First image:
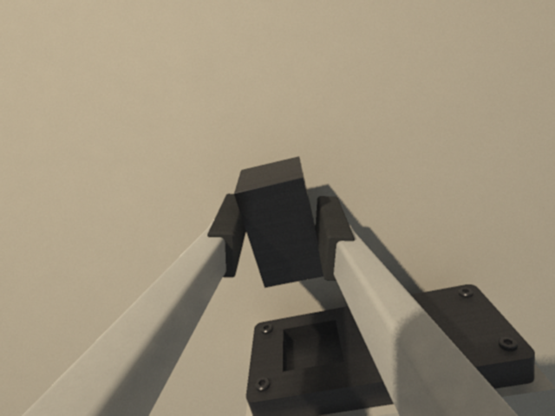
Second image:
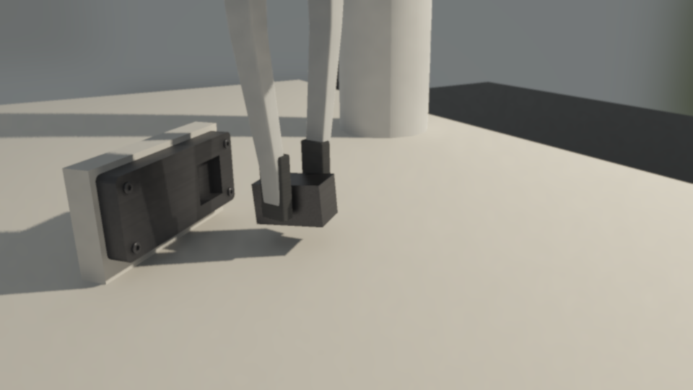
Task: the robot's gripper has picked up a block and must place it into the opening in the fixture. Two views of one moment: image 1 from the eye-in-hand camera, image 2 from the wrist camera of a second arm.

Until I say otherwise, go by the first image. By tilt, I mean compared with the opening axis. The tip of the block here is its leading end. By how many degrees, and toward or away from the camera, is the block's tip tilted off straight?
4 degrees, away from the camera.
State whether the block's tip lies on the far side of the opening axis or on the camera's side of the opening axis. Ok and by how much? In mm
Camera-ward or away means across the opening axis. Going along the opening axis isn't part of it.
far side, 6 mm
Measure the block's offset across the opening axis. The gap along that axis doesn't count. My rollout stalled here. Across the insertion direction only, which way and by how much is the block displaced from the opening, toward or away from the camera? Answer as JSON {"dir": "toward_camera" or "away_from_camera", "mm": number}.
{"dir": "away_from_camera", "mm": 6}
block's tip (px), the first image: [293, 264]
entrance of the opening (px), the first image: [310, 344]
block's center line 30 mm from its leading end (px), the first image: [272, 184]
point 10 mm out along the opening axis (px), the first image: [305, 321]
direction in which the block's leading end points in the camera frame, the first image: [0.24, 0.88, 0.42]
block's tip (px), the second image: [263, 197]
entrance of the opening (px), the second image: [210, 179]
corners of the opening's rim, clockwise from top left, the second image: [196, 165], [219, 154], [222, 193], [200, 206]
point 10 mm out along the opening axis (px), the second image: [227, 181]
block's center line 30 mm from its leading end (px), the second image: [321, 199]
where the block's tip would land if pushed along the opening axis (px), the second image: [210, 191]
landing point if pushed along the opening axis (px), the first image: [311, 332]
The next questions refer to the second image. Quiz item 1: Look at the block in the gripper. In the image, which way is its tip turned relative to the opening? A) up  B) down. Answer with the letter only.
B
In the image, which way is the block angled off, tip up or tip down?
Tip down
